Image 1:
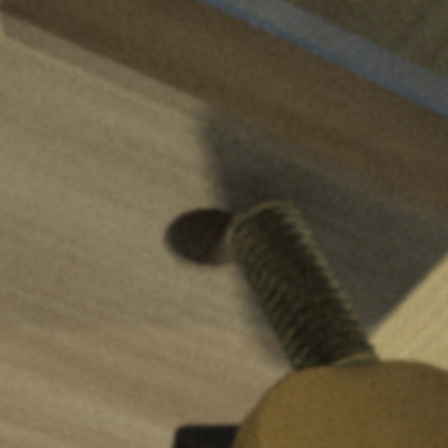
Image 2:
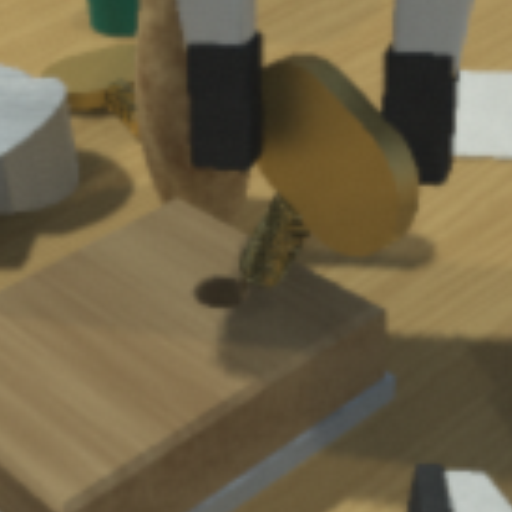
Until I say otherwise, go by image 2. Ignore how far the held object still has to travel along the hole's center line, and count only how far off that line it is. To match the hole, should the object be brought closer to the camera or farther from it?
Closer
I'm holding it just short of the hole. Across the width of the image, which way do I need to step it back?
To the left.
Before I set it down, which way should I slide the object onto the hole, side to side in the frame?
Left
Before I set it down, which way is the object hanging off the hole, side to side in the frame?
Right
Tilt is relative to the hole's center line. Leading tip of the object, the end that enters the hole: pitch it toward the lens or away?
Toward the lens
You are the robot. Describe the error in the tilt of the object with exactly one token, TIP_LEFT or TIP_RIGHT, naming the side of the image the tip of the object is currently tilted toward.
TIP_LEFT
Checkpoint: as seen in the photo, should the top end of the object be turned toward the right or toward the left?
left
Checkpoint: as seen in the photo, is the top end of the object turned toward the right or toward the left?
right
